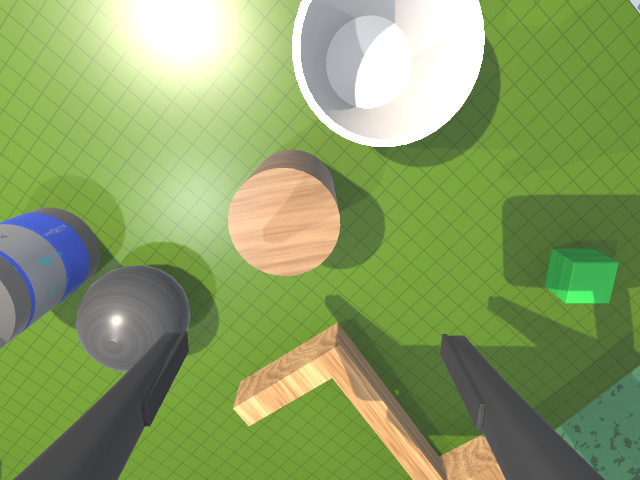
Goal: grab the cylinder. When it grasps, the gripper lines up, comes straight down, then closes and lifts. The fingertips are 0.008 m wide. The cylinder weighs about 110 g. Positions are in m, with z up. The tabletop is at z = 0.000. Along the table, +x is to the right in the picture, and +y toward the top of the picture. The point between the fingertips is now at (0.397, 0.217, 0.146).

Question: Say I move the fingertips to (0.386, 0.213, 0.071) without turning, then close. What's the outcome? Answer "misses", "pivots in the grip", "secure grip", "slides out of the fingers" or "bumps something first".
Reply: slides out of the fingers

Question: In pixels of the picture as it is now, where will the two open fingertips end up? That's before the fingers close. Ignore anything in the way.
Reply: (208, 270) and (377, 272)

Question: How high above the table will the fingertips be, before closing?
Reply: 0.071 m

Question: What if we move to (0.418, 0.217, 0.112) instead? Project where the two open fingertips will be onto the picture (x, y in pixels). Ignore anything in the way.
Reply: (260, 297) and (467, 299)
